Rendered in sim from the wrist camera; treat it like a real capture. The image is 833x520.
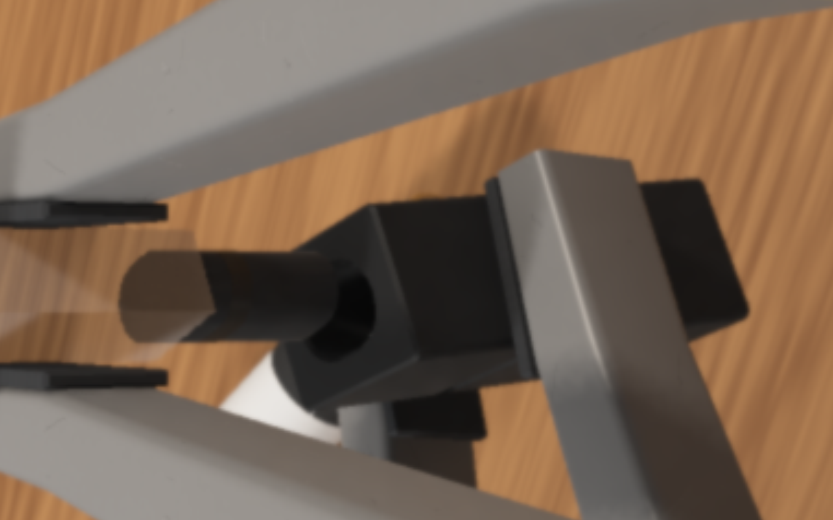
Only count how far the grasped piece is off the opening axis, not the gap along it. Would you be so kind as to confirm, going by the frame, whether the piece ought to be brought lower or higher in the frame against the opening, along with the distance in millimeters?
Lower, 1.7 mm
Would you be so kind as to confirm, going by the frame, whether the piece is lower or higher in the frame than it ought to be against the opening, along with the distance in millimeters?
Higher, 1.7 mm
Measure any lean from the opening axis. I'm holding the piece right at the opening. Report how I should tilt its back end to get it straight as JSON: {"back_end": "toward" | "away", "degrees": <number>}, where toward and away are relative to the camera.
{"back_end": "toward", "degrees": 2}
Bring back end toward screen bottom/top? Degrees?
Toward screen bottom, 5°
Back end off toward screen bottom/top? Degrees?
Toward screen top, 5°
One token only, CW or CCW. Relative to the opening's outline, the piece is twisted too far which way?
CCW
